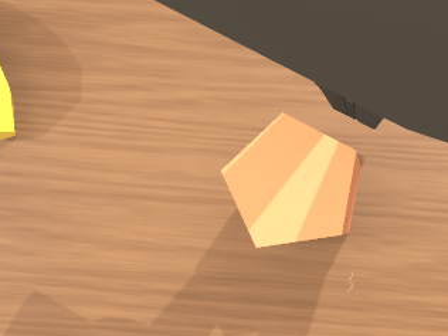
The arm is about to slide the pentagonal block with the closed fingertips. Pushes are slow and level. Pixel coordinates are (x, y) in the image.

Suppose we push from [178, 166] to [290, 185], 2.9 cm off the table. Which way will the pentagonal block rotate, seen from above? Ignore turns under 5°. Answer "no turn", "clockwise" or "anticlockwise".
no turn
